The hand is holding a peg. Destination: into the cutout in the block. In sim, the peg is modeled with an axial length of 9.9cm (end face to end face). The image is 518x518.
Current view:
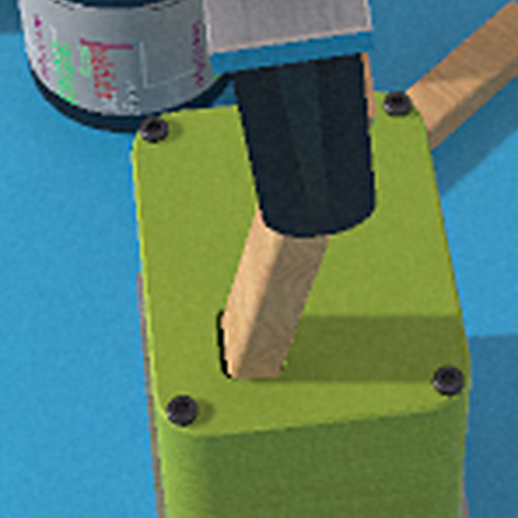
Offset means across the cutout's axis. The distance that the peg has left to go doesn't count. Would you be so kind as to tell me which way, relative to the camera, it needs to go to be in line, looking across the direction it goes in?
Away from the camera
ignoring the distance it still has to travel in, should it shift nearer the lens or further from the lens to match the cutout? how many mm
further from the lens, 2 mm
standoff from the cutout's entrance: 2 mm
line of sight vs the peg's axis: 27.9°
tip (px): (251, 344)
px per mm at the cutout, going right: 4.9
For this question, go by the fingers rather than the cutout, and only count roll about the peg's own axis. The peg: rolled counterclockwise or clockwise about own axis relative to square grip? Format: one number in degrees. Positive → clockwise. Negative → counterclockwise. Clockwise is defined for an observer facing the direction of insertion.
0.0
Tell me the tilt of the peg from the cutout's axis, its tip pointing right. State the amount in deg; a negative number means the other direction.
-10.2
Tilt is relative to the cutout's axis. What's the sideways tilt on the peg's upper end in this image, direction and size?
Right, 10.2°
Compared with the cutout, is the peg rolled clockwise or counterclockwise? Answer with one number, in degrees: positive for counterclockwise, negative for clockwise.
0.6
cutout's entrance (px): (250, 340)
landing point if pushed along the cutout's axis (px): (251, 349)
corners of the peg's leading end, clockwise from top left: (221, 312), (273, 310), (282, 377), (228, 379)
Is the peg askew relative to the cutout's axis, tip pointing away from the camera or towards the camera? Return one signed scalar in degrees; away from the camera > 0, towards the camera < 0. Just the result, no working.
5.6
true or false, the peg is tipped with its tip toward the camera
false
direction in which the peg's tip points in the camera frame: [-0.17, 0.58, 0.79]
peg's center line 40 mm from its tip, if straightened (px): (245, 232)
